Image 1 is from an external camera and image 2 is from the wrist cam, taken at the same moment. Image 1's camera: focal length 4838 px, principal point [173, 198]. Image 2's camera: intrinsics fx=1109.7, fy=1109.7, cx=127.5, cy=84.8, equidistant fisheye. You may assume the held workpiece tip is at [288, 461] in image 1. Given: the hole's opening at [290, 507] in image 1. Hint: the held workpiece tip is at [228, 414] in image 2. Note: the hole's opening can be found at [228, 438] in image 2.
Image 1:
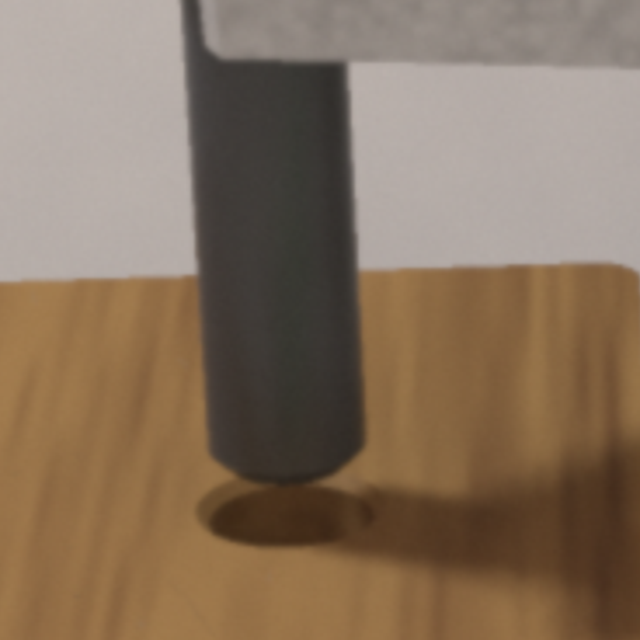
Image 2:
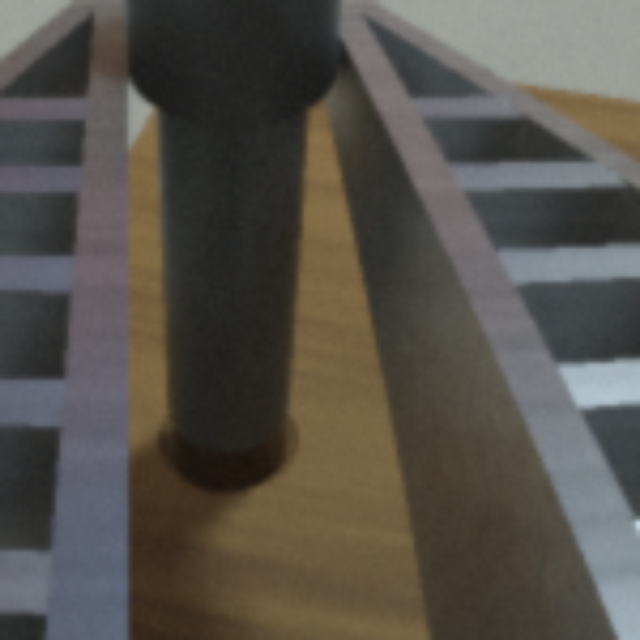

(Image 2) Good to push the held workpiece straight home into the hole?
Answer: Yes. It's lined up and straight, so slide it straight in.
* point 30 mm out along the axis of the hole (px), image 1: [260, 20]
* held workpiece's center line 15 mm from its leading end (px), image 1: [274, 220]
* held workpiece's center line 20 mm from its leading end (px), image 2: [231, 213]
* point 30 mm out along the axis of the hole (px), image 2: [233, 123]
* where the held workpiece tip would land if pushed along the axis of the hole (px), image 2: [227, 438]
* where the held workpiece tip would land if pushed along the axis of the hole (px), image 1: [291, 507]
